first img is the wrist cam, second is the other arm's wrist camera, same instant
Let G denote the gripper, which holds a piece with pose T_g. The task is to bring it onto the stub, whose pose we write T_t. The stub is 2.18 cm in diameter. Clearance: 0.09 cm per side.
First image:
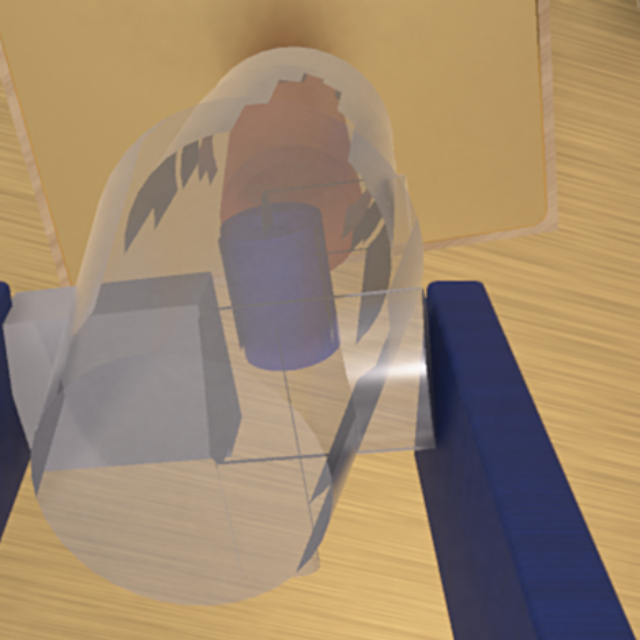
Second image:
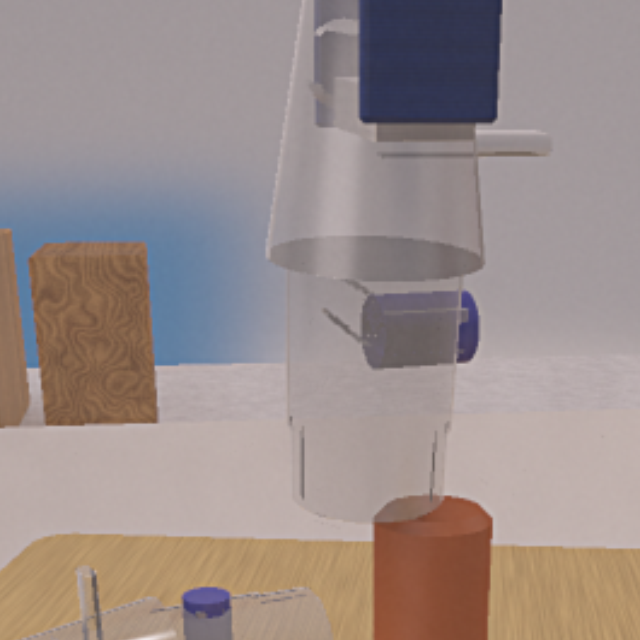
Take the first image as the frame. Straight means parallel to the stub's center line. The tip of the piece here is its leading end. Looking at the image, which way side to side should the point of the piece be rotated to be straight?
Left
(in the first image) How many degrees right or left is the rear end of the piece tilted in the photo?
7° left.
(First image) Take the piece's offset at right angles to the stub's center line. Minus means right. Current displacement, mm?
-1.0 mm
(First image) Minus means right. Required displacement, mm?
1.0 mm
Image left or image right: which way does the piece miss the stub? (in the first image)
Image right
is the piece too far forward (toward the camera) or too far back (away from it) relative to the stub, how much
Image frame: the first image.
too far forward, 12.2 mm
